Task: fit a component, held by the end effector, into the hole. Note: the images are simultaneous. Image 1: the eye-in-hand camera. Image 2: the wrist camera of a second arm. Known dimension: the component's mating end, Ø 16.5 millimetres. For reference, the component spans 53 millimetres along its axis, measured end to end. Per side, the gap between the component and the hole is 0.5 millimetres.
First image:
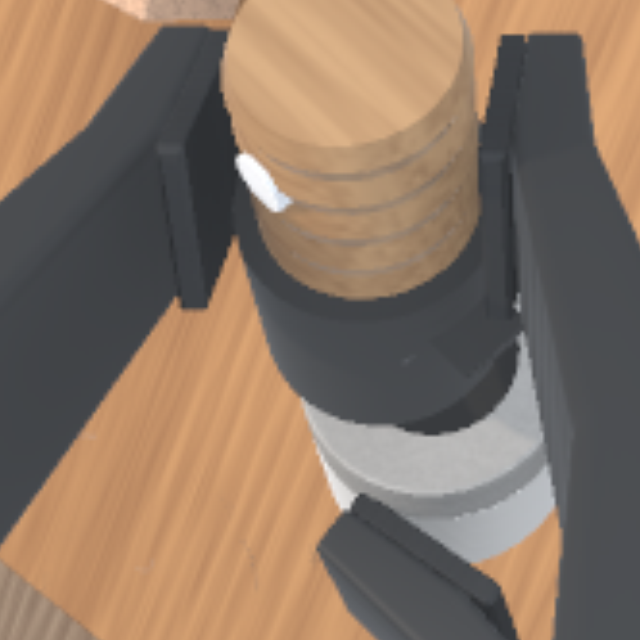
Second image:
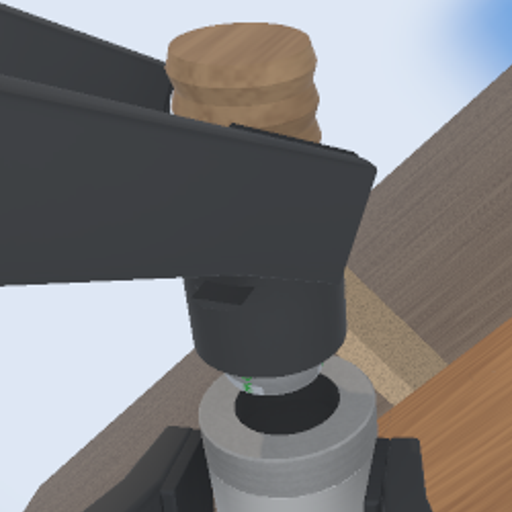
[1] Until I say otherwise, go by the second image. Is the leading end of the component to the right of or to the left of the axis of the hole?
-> left
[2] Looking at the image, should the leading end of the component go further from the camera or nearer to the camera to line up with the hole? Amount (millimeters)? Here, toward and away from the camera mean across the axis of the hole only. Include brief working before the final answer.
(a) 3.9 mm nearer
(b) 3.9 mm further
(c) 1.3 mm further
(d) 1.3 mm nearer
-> The second image: tip at (274, 365), hole at (287, 400)
The first image: tip at (393, 334), hole at (436, 353)
Let g be the gap along the axis, d the offset away from the second image's camera, and s the offset to the right in the second image
s ≈ -1.3 mm
In the second image it looks 6.0 mm out along the axis: 0.79 g + 0.62 d = 6.0
In the first image it looks -4.0 mm across the axis (right is positive): -0.85 d + 0.53 s = -4.0
Solving: g = 4.5 mm, d = 3.9 mm
Answer: a
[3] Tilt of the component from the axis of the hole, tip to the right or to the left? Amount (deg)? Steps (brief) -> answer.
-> Tip at (274, 365)
50 mm back along its center line: (242, 67)
If it were straight, that would be at (232, 67)
The difference has a component of 9.7 px to the right
At about 7.53 px/mm, that's 9.7 / 7.53 = 1.3 mm
Its tail end leans asin(1.3 / 50) = 1° that way, so its tip points to the left
Answer: left, 1 degree
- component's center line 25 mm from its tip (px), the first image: (374, 217)
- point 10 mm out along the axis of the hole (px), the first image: (429, 313)
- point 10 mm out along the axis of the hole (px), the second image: (280, 351)
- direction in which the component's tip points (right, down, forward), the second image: [0.00, 0.83, 0.56]
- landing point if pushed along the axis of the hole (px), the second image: (277, 387)
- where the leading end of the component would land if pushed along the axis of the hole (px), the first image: (397, 352)
